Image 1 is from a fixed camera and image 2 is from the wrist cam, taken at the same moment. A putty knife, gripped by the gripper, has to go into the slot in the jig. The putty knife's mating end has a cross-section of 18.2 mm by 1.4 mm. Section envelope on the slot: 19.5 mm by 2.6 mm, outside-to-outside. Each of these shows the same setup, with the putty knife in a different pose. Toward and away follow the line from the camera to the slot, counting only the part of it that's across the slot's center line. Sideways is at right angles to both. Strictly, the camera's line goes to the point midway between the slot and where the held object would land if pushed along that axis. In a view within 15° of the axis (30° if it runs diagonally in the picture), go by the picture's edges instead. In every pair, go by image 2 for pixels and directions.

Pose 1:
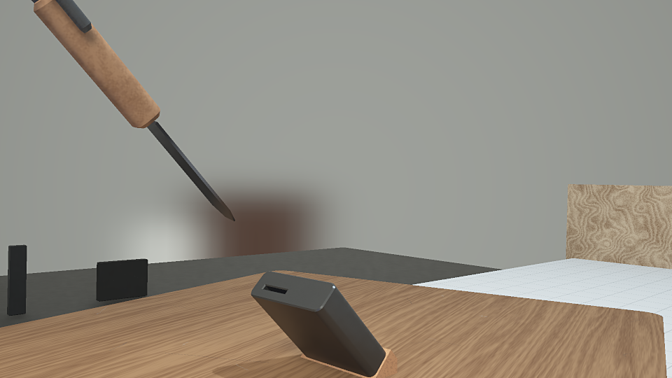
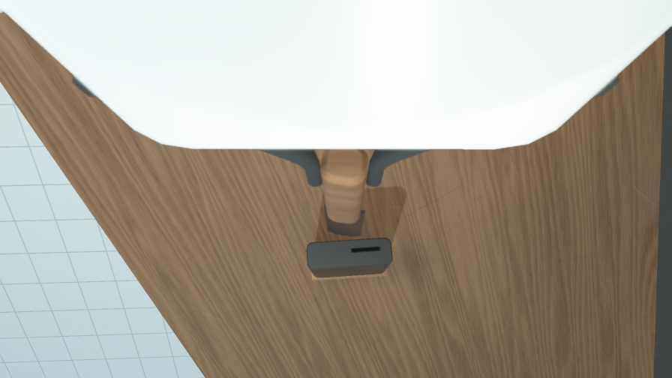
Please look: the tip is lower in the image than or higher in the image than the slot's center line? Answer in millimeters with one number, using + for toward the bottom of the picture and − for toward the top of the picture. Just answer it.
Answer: 0.9
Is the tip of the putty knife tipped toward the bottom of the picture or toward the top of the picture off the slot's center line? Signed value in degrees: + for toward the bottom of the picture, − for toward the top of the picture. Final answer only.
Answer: 0
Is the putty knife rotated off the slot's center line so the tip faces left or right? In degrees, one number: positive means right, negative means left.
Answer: 0
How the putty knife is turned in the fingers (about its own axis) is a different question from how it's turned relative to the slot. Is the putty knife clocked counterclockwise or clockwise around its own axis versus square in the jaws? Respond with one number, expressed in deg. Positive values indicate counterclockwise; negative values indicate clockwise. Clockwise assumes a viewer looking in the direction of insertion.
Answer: -9
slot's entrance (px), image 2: [365, 249]

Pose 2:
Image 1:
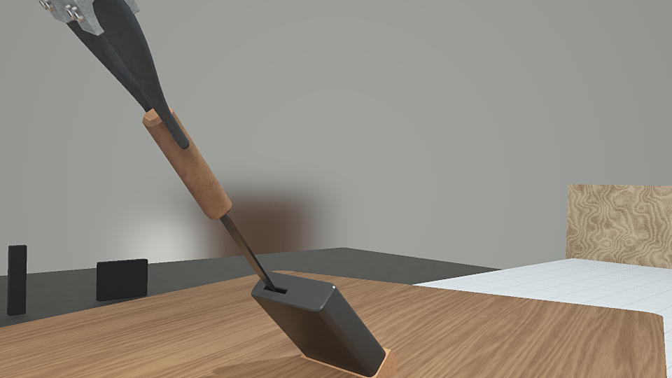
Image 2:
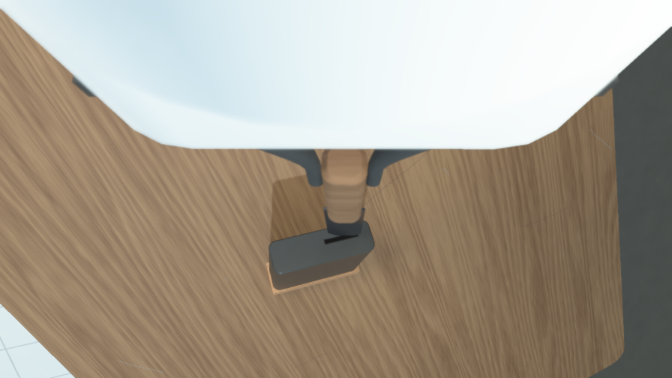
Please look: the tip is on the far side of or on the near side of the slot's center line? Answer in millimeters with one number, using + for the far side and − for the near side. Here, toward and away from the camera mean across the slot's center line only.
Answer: 1.8
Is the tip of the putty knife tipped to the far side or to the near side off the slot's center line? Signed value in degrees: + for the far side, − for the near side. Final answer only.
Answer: 8
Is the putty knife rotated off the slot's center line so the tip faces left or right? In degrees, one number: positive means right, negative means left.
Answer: 5
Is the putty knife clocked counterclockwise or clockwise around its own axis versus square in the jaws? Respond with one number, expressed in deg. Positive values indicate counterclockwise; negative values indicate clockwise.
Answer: -1
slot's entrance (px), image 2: [341, 237]

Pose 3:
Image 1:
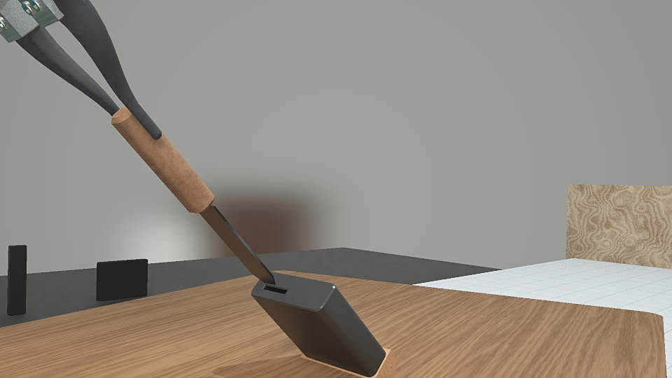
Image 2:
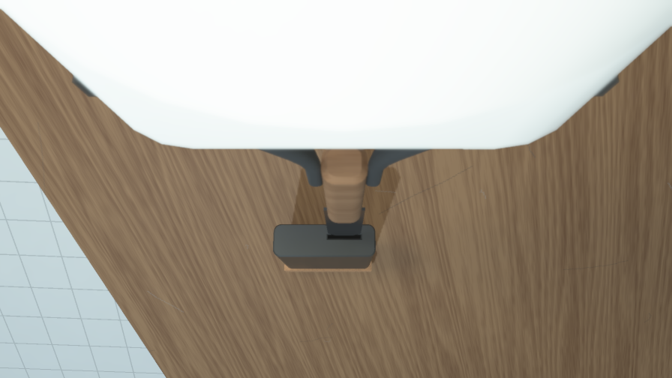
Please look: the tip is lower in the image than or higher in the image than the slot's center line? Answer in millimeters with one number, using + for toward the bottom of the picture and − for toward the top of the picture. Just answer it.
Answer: 0.0
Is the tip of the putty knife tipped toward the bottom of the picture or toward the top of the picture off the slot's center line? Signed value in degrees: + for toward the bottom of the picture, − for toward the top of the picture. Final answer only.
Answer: 0
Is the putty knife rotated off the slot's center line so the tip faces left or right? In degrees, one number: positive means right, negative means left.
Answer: 0
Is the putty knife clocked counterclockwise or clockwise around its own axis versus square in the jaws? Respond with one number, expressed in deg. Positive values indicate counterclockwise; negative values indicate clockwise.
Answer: 0
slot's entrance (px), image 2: [344, 236]

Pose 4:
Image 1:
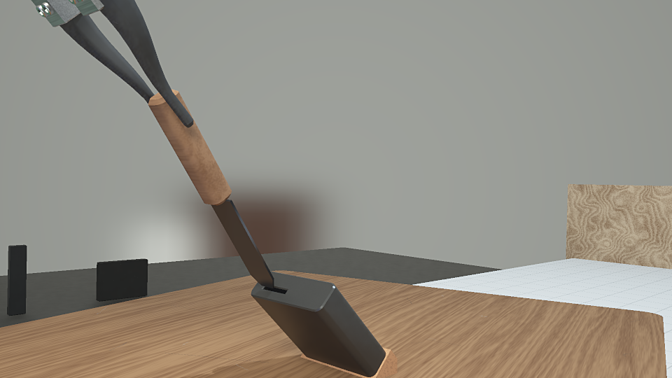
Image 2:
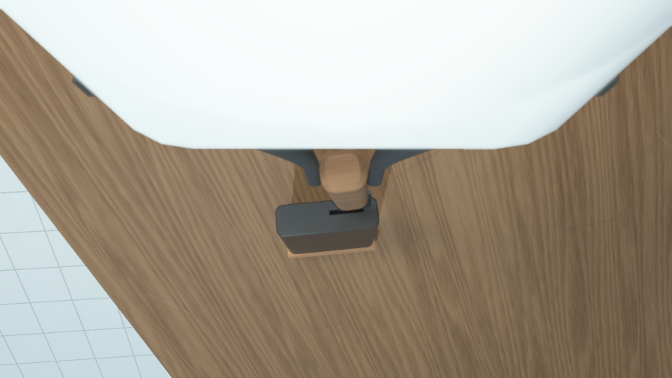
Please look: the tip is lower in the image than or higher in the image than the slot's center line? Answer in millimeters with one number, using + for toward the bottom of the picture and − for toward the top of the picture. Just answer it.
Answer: -0.6
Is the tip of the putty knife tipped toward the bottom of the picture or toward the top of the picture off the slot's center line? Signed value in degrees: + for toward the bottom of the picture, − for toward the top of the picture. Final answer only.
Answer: -9
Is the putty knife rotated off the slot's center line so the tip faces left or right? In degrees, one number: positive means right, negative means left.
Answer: 3
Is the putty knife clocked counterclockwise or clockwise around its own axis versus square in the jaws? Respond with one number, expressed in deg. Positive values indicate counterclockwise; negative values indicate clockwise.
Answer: 8
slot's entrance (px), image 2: [346, 210]

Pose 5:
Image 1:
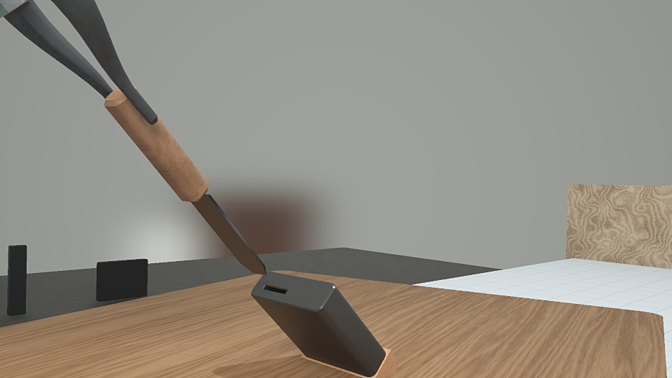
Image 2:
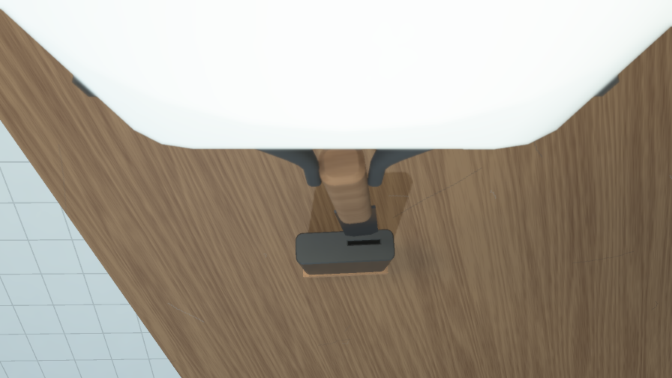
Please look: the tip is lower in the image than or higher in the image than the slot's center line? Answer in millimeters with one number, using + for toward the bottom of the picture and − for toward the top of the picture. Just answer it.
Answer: -1.4
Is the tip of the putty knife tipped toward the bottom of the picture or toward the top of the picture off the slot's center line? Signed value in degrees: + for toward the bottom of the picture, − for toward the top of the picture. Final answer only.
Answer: 0
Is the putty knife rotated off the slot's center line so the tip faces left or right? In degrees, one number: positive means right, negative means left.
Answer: 5
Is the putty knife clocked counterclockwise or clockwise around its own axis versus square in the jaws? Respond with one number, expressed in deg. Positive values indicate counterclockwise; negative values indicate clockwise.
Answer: 6
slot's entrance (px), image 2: [364, 242]
